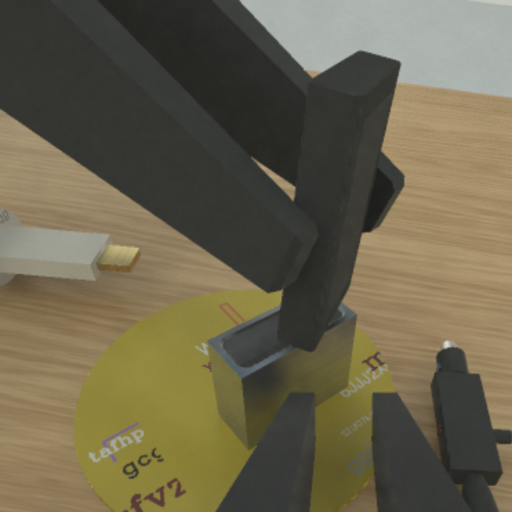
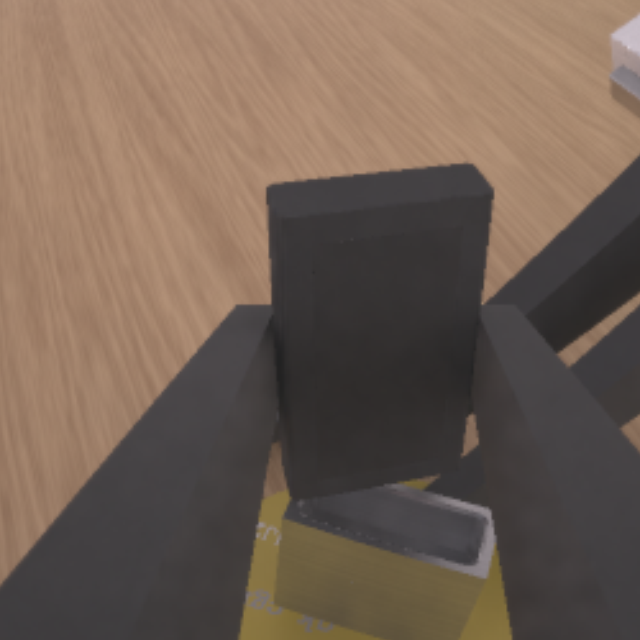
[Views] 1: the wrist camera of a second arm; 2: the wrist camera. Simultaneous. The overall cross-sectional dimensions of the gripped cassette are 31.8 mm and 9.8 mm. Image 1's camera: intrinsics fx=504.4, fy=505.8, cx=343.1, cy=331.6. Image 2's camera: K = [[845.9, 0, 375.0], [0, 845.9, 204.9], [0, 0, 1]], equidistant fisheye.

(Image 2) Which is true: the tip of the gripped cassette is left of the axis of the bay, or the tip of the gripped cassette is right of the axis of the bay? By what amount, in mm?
Left, 6 mm
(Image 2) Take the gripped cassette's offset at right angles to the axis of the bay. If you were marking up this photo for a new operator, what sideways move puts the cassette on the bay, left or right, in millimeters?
Right, 6 mm
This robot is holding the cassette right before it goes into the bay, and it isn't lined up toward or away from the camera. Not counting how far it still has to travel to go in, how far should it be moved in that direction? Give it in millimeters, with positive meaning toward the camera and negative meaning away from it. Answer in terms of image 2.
+5 mm
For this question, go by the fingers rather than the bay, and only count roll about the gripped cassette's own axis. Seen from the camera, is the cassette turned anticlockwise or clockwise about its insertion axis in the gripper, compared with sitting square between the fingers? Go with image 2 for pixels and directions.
Anticlockwise
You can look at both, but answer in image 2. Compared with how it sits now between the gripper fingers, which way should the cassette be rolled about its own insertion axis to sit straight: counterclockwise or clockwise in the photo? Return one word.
clockwise
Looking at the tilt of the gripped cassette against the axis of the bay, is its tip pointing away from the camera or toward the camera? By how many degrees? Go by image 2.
Toward, 1°
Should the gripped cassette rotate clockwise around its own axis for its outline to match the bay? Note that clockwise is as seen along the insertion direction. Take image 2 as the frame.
Yes
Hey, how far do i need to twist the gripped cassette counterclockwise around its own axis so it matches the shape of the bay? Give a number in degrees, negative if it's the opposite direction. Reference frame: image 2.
-31
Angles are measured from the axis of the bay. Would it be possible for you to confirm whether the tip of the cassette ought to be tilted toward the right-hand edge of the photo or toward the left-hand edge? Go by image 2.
It ought to be tilted toward the left-hand edge.
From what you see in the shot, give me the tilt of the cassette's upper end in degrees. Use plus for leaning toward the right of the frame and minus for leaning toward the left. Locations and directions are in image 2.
-7°
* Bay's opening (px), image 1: (285, 327)
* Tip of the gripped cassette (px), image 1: (316, 310)
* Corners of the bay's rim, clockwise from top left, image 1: (219, 341), (319, 291), (345, 313), (244, 368)
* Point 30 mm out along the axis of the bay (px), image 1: (284, 231)
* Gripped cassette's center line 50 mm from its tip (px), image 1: (352, 114)
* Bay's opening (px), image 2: (394, 516)
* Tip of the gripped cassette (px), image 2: (371, 468)
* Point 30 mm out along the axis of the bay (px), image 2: (423, 405)
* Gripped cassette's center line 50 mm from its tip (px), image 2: (379, 236)
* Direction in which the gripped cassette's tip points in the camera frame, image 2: [-0.02, 0.87, 0.50]
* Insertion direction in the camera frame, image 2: [-0.14, 0.83, 0.53]
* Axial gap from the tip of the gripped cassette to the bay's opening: 6 mm
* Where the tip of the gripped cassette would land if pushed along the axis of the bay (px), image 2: (367, 487)
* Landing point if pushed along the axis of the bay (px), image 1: (315, 326)
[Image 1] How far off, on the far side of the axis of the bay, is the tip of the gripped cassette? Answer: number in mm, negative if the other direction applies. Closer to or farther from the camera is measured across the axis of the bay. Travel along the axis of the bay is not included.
0
